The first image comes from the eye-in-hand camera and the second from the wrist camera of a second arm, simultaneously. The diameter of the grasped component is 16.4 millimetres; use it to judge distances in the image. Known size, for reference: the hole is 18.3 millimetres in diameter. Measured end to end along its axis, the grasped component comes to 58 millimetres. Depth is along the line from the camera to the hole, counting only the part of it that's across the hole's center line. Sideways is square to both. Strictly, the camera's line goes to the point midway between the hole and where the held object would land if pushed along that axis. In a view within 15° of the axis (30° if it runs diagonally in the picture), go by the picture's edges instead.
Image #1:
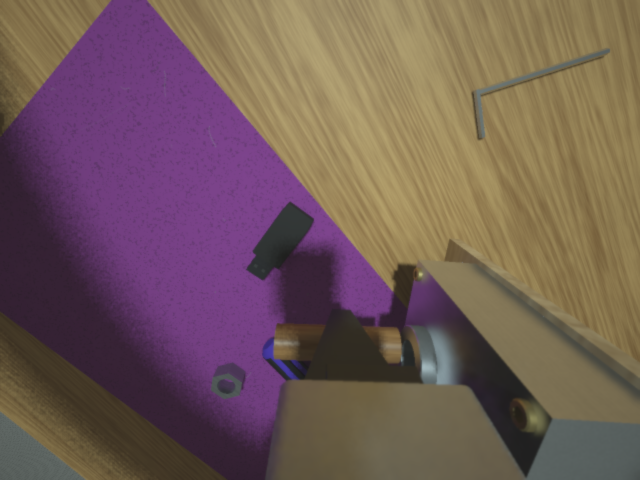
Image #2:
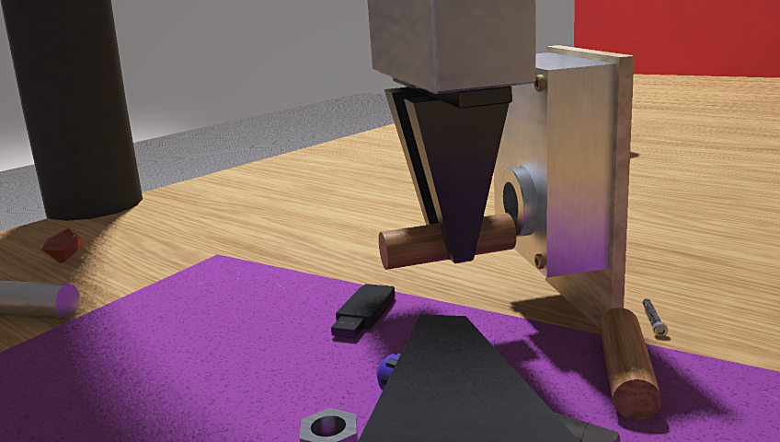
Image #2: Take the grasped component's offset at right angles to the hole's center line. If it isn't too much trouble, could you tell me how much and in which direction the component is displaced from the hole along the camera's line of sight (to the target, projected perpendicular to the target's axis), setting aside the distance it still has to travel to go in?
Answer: 3 mm away from the camera
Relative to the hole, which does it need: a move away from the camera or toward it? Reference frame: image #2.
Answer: toward
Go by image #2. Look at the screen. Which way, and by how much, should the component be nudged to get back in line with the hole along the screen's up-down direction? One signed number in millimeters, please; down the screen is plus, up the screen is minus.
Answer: -12 mm
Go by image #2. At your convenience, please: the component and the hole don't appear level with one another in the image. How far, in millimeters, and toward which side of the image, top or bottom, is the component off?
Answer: Toward the bottom, 12 mm
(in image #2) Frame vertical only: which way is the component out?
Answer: Toward the bottom
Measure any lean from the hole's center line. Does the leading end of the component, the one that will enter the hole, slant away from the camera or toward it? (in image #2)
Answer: away
